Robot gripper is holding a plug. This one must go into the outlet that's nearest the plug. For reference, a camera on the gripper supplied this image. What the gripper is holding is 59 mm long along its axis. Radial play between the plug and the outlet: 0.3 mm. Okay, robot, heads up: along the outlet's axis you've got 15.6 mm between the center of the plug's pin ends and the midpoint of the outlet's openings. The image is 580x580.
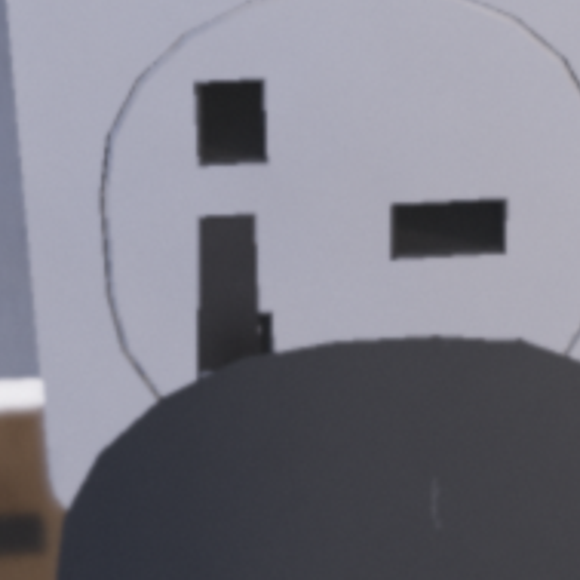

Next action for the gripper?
It's lined up and straight, so guide it straight in.
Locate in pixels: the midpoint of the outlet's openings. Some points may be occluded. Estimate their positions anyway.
(355, 234)
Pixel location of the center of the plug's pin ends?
(365, 364)
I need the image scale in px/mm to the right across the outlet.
12.5
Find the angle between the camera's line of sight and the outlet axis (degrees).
36°
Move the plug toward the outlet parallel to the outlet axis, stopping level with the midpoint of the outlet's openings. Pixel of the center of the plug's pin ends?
(351, 235)
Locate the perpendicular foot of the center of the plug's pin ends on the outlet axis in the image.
(369, 363)
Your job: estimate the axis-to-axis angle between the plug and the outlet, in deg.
0°
